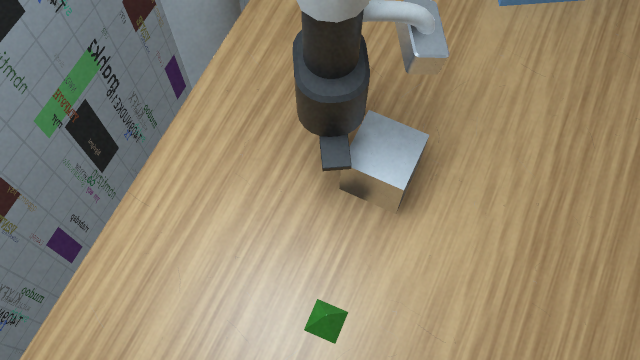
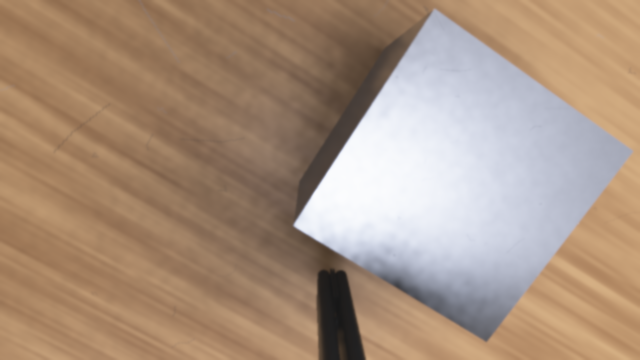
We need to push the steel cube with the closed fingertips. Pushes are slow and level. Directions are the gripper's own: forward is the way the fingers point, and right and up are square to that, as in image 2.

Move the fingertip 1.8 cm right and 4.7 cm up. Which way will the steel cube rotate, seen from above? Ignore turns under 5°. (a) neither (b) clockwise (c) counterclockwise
b

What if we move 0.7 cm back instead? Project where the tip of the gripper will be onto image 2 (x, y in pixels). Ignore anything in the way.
(332, 297)

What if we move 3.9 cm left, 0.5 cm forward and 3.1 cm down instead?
(227, 355)
